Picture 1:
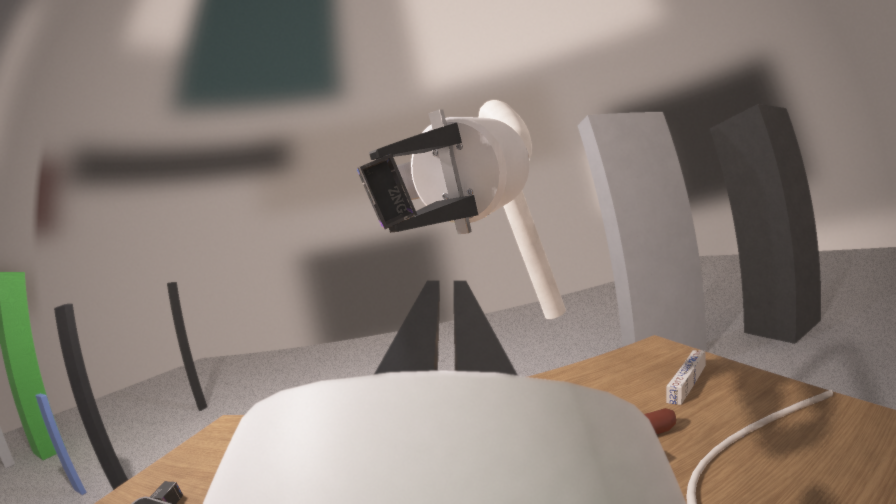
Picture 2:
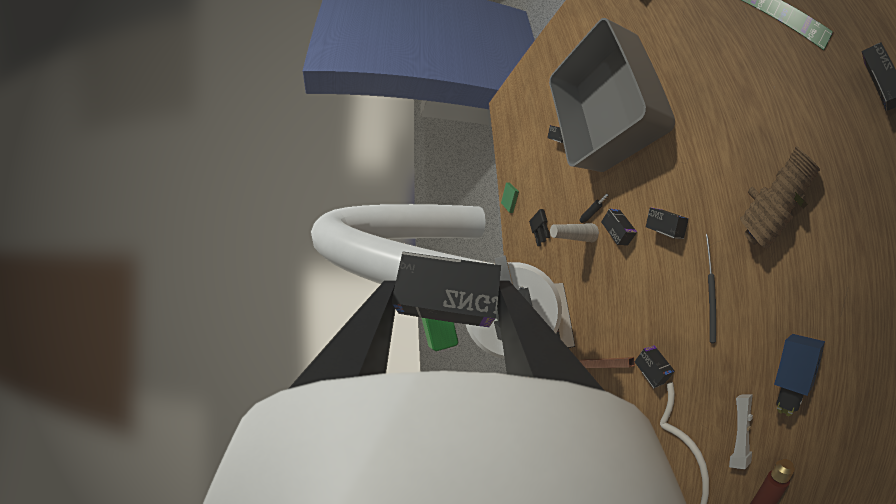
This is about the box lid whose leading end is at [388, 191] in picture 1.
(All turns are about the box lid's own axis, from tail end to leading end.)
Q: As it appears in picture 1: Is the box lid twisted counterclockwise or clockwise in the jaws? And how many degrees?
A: counterclockwise, 9 degrees

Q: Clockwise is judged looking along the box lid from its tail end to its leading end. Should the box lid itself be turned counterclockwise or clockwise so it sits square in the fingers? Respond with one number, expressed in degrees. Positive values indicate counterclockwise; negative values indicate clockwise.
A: 9

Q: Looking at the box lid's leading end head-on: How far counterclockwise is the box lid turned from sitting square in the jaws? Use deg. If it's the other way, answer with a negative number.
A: 9
